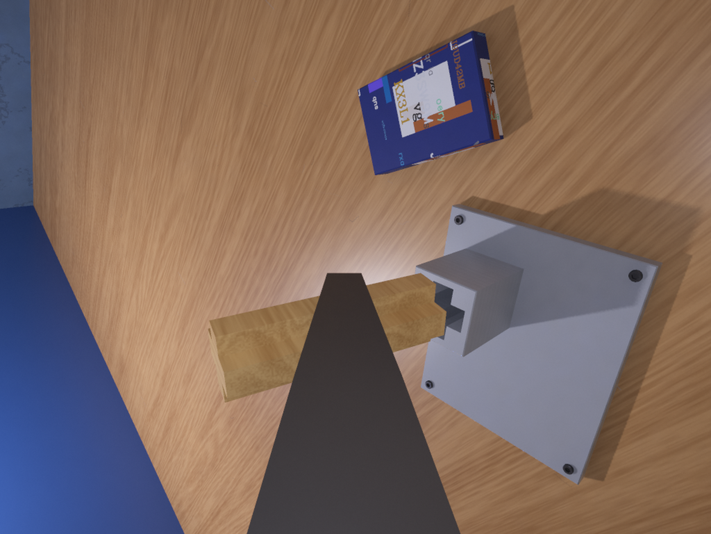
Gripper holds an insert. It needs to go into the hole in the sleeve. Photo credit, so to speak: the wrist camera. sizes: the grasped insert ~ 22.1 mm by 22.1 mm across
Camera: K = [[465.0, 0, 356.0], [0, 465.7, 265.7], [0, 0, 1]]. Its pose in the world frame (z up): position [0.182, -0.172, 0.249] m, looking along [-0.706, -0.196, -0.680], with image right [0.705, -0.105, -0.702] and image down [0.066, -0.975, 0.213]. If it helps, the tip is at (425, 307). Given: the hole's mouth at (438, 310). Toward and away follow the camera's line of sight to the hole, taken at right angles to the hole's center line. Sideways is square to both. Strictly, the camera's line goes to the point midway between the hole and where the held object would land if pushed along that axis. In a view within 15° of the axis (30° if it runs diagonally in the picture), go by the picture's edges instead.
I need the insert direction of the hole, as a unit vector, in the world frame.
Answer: [0.00, 0.00, -1.00]
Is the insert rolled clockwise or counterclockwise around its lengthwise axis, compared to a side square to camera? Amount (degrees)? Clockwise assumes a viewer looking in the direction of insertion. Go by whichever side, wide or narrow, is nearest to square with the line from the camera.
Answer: clockwise, 36.0°
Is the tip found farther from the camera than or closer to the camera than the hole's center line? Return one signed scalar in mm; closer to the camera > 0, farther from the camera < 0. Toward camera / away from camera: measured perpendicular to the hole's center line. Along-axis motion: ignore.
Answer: +17.5
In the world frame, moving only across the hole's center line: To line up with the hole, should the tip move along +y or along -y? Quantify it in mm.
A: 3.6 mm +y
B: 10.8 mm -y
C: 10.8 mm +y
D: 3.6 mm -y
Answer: B
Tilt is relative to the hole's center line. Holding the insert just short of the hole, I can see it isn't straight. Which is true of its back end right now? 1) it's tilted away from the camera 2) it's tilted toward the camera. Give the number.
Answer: 1
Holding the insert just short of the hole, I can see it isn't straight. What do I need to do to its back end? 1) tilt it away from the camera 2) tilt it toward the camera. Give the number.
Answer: 2
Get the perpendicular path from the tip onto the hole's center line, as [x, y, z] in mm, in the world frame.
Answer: [-14.1, -10.8, 0.0]
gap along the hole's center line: 26.4 mm
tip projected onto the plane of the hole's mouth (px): (467, 288)
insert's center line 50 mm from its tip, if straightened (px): (312, 358)
